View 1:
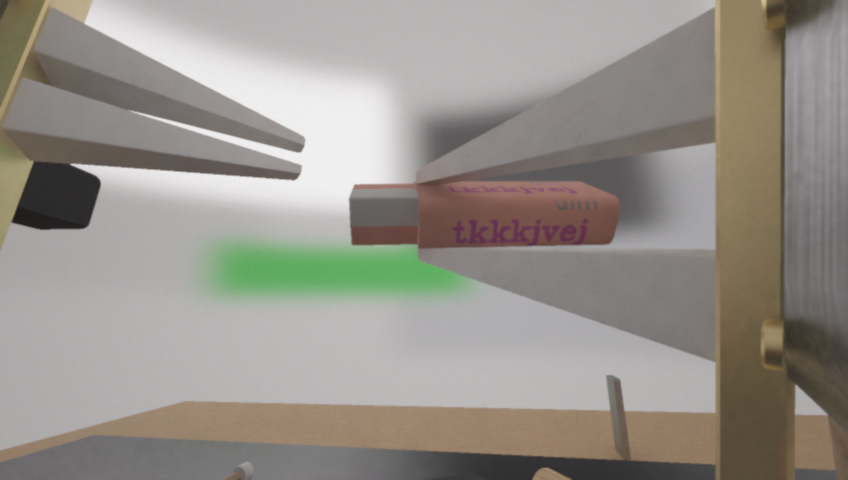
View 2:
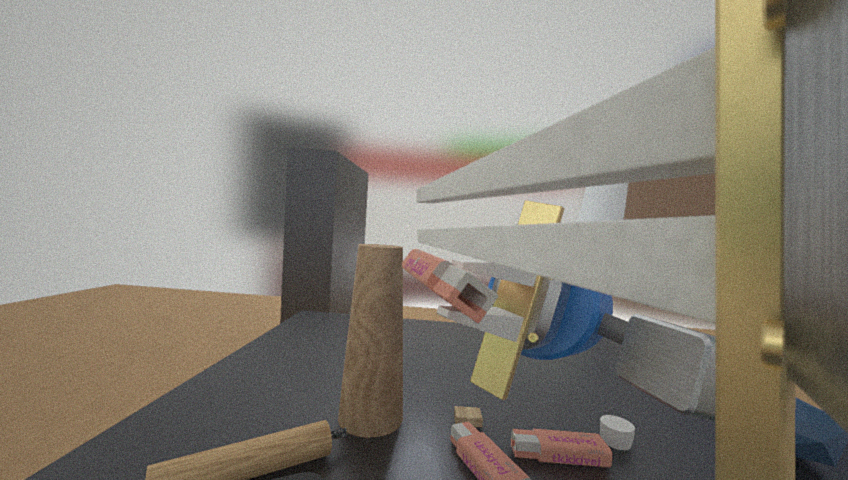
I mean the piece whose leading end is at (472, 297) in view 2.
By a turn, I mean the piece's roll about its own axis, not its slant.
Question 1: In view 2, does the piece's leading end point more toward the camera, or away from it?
Toward
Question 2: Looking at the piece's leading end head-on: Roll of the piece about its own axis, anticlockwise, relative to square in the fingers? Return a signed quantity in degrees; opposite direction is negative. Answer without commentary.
-20.8
